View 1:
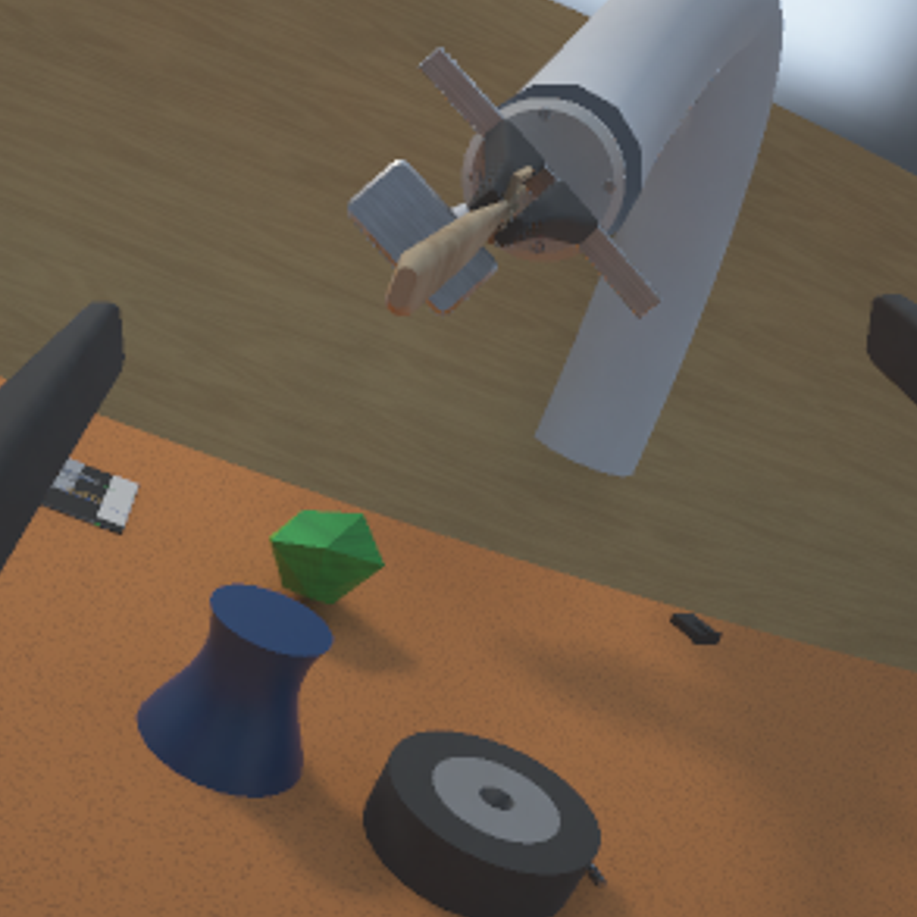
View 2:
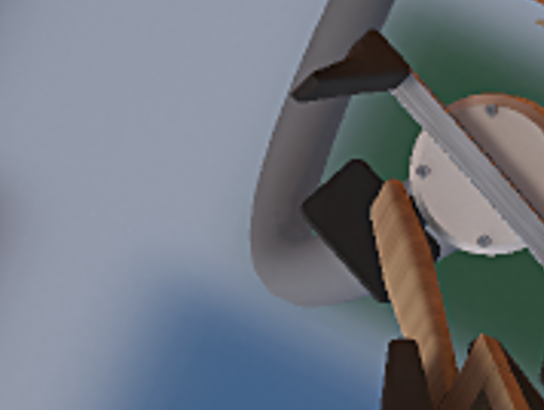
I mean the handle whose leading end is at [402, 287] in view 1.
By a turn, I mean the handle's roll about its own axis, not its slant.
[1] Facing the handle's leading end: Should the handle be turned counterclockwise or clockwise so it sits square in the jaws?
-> Clockwise

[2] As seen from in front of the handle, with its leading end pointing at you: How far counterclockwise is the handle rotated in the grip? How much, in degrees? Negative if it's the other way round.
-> 27

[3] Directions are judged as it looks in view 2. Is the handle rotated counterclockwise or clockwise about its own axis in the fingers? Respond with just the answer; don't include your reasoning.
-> Clockwise
